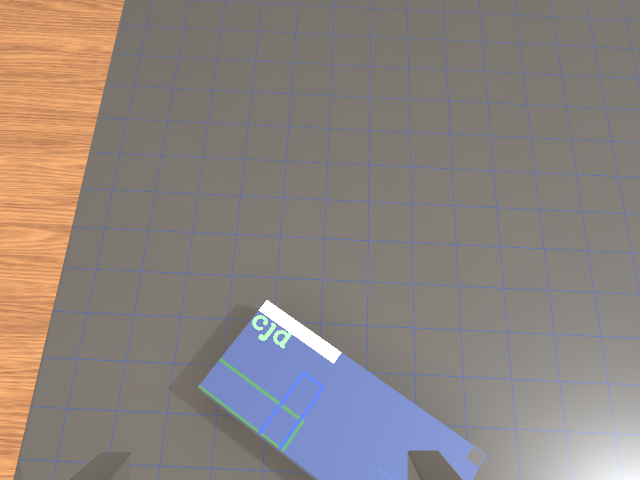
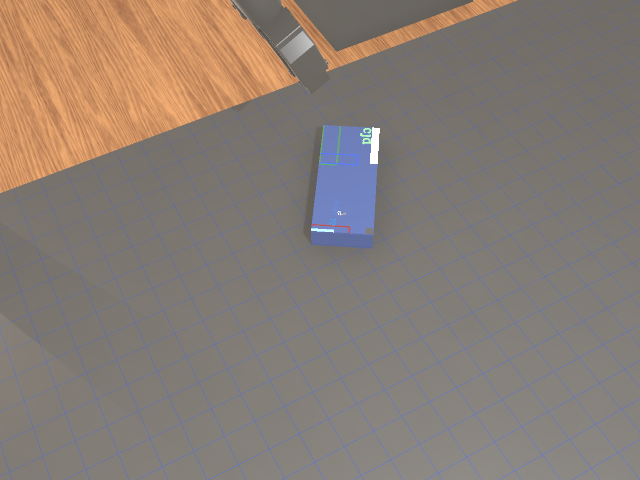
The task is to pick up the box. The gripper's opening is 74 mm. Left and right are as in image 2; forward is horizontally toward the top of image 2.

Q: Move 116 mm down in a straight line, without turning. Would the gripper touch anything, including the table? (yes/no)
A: no
